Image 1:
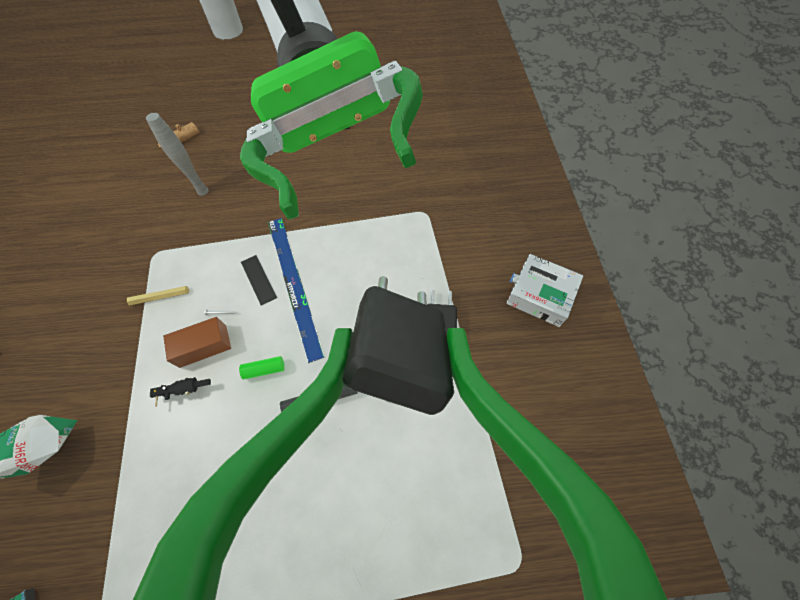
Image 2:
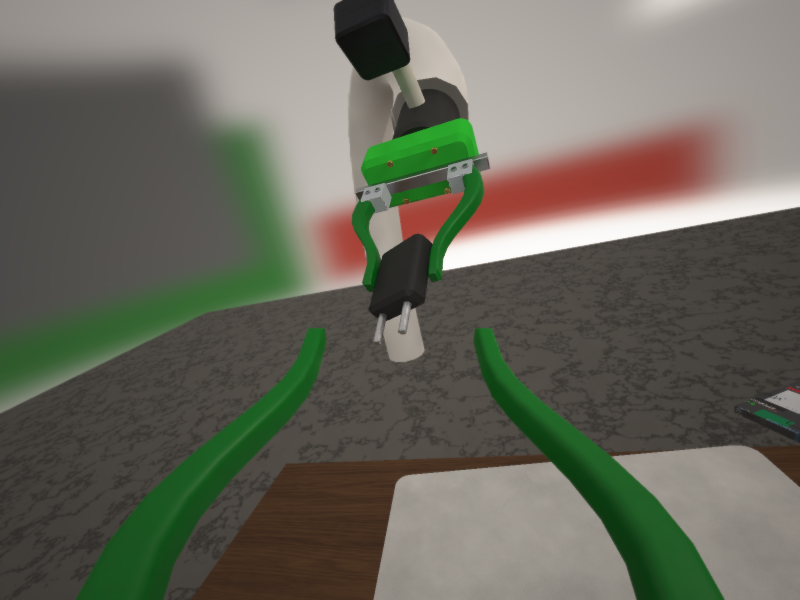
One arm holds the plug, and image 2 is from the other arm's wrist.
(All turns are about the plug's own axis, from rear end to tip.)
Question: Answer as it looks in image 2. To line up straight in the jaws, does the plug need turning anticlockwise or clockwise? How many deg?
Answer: clockwise, 23°

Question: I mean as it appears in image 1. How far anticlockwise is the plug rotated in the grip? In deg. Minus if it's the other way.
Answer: -23

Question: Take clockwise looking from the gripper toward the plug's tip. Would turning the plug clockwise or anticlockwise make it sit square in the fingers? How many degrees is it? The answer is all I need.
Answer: anticlockwise, 23°

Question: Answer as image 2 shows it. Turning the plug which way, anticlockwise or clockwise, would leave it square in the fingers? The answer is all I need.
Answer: clockwise
